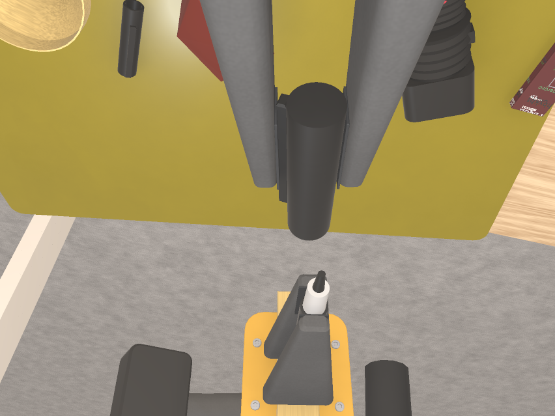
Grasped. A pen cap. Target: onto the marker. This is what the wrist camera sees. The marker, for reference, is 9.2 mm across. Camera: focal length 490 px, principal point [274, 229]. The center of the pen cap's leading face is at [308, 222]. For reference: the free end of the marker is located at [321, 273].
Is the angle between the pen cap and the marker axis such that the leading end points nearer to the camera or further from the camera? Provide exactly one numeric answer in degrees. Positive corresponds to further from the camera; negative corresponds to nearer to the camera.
6
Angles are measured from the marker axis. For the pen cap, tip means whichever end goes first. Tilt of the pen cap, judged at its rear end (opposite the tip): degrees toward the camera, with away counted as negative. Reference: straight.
6°
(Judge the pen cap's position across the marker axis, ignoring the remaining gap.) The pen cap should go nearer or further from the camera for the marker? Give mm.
Nearer, 1.1 mm.
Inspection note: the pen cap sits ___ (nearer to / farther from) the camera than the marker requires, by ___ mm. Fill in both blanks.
Farther from, 1.1 mm
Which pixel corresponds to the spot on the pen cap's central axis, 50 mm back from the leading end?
[316, 109]
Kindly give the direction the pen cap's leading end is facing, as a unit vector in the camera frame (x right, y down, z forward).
[0.03, 0.48, 0.88]
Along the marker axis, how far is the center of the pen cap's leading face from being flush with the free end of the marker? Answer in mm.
27.8 mm
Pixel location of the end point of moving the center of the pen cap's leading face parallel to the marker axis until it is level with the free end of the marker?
[301, 266]
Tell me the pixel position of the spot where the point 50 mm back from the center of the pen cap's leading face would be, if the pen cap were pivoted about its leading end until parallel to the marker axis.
[329, 94]
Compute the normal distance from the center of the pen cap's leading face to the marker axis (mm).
7.5 mm
